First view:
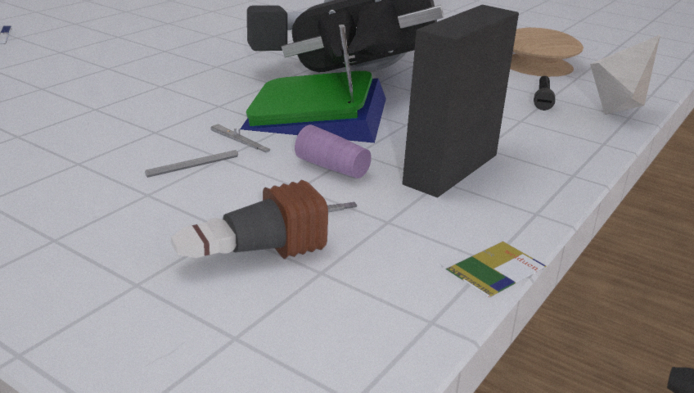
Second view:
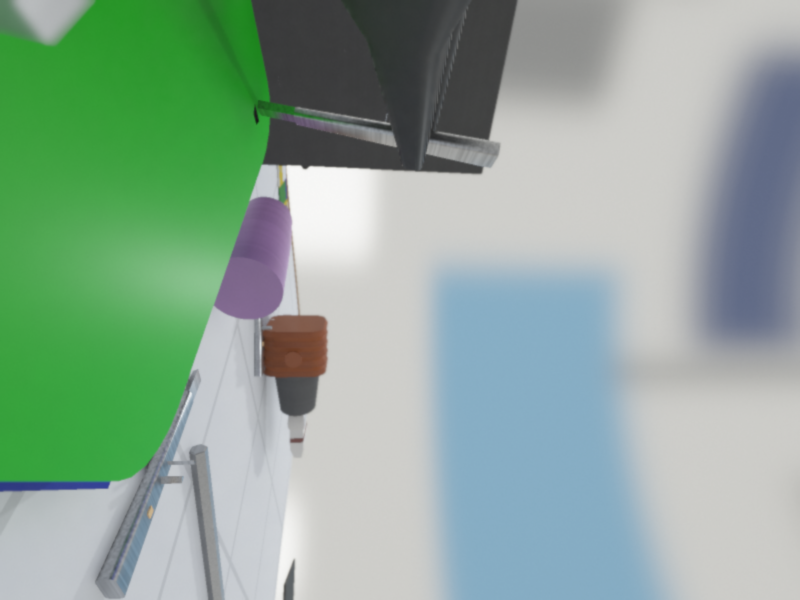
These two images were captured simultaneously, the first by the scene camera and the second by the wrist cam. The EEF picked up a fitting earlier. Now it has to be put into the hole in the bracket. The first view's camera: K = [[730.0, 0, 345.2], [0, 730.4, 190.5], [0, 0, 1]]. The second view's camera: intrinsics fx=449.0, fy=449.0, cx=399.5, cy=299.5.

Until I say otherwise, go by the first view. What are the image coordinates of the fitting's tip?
(352, 101)

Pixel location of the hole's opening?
(349, 102)

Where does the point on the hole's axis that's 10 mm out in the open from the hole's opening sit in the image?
(347, 87)

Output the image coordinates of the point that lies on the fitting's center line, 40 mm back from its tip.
(344, 41)

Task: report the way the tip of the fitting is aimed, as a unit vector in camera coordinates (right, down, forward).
[0.14, 0.88, 0.45]

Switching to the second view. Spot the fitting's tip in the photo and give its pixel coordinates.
(259, 108)

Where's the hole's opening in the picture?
(255, 115)

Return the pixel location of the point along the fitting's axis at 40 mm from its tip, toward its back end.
(449, 146)

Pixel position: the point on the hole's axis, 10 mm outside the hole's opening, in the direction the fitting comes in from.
(304, 125)

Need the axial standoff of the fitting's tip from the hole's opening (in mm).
0.1 mm

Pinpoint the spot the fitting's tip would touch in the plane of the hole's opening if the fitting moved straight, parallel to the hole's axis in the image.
(259, 108)

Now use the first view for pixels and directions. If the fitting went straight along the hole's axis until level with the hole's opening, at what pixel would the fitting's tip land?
(352, 101)

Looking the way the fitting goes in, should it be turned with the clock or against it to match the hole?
With it

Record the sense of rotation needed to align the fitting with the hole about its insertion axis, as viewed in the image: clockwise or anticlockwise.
clockwise

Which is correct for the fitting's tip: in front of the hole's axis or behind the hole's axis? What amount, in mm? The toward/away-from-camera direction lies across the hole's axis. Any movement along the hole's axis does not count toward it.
in front, 0.6 mm

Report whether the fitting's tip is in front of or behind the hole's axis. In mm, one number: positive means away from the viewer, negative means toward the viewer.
-0.6

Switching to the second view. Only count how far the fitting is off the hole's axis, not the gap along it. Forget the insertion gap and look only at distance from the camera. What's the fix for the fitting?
Move it toward the camera.
